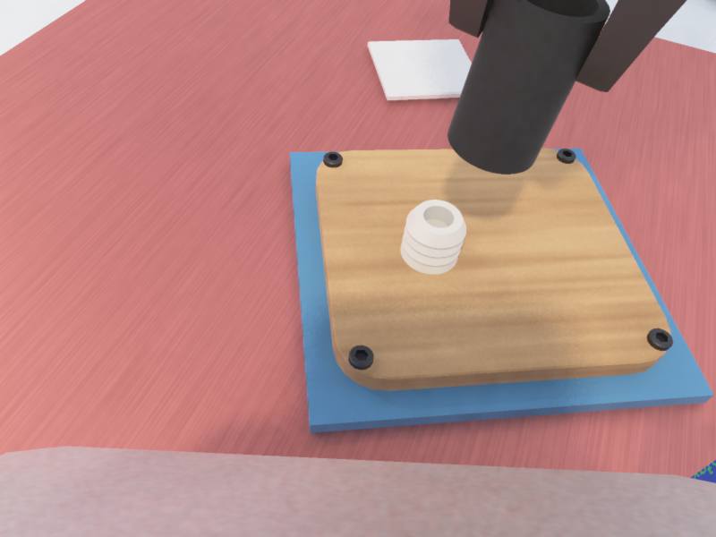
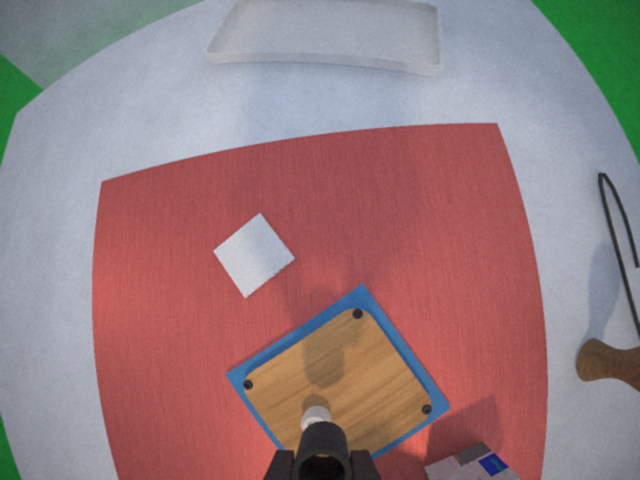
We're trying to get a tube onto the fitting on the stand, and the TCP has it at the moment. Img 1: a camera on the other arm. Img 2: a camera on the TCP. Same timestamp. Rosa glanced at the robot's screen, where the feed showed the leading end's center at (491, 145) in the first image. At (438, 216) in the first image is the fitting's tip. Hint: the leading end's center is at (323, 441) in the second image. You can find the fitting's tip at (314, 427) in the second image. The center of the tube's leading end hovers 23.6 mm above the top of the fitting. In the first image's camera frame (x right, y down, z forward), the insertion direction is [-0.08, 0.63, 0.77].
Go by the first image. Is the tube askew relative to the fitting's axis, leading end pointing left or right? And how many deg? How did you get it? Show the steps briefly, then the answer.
Leading end at (491, 145)
30 mm back along its center line: (547, 13)
If it were straight, that would be at (533, 14)
The difference has a component of 13.4 px right
At about 5.58 px/mm, that's 13.4 / 5.58 = 2.4 mm
Its tail end leans asin(2.4 / 30) = 5° that way, so its leading end points left
So: 5° left

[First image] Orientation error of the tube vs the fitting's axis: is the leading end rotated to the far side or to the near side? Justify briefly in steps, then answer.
If it were straight, the tube would be seen about 54° from end-on
It's seen about 57° from end-on
Its tail end leans 57 - 54 = 3° to the far side, so its leading end points to the near side
So: near side
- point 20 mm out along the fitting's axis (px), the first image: (455, 154)
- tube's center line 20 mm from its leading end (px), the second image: (322, 458)
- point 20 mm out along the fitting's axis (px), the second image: (309, 442)
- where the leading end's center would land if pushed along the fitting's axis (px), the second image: (327, 422)
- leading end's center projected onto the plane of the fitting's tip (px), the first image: (467, 219)

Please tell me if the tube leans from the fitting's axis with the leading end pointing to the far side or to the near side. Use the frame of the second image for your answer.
far side

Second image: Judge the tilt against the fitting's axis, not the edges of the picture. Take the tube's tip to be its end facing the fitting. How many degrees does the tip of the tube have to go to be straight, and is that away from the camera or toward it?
5°, toward the camera
